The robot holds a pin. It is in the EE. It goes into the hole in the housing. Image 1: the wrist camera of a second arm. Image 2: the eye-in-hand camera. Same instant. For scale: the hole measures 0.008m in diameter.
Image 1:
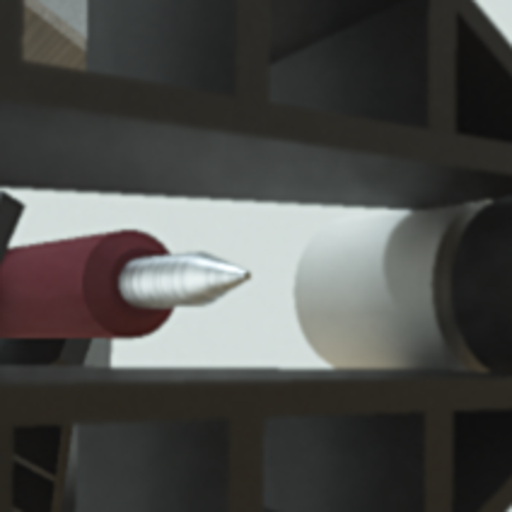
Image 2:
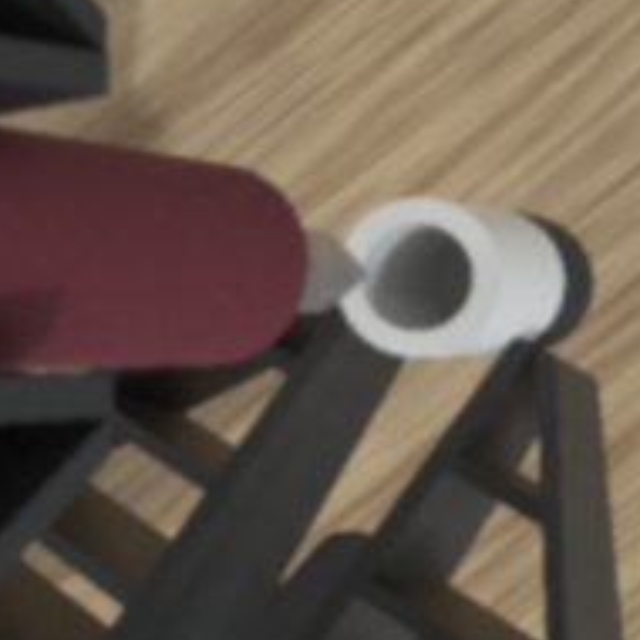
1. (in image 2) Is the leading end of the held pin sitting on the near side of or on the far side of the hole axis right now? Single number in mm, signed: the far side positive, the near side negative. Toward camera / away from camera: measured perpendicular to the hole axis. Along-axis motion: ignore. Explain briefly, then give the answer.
Image 2: leading end at x=361, y=274, hole at x=415, y=277
Image 1: leading end at x=248, y=275, hole at x=355, y=294
Let g be the gap along the axis, d the offset away from image 2's camera, and s the offset downward in image 2
s ≈ 0.0 mm
In image 2 it looks 3.3 mm out along the axis: 0.34 g + 0.94 d = 3.3
In image 1 it looks 9.3 mm out along the axis: 0.64 g + 0.36 d + 0.67 s = 9.3
Solving: g = 15.8 mm, d = -2.2 mm
=> -2.2

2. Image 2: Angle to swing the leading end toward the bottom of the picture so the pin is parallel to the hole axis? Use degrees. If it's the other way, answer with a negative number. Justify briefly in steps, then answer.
Leading end at x=361, y=274
30 mm back along its center line: x=128, y=257
If it were straight, that would be at x=128, y=261
The difference has a component of 3.3 px toward the top of the picture
At about 19.33 px/mm, that's 3.3 / 19.33 = 0.2 mm
Its rear end leans asin(0.2 / 30) = 0° that way
=> 0

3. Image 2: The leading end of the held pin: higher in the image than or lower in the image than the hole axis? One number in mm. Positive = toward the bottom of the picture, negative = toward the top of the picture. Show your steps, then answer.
Leading end at x=361, y=274, hole at x=415, y=277
Gap along the axis ≈ 15.8 mm
Pushed straight in, it lands at x=448, y=279
Its miss has a component of 0.3 px toward the bottom of the picture
Scale that way ≈ 13.69 px/mm
Offset = 0.3 / 13.69 = 0.0 mm
=> 0.0

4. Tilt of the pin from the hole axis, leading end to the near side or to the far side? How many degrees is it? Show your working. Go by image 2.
If it were straight, the pin would be seen about 22° from end-on
It's seen about 22° from end-on
Its rear end leans 22 - 22 = 0°
=> 0°

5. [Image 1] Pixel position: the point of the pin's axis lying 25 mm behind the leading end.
x=114, y=285

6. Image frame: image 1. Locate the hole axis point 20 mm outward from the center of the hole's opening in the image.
x=212, y=299

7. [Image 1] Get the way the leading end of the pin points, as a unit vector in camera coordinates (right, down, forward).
[0.60, -0.03, -0.80]

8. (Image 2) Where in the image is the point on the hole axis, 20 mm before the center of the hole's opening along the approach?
x=299, y=270

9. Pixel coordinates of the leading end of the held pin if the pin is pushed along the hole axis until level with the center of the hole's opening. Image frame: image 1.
x=365, y=267

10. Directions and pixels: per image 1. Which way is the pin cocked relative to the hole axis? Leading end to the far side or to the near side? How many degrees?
0°

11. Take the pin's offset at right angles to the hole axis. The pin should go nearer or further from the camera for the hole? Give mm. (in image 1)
Nearer, 1.1 mm.

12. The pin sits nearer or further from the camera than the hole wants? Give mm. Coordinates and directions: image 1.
Further, 1.1 mm.
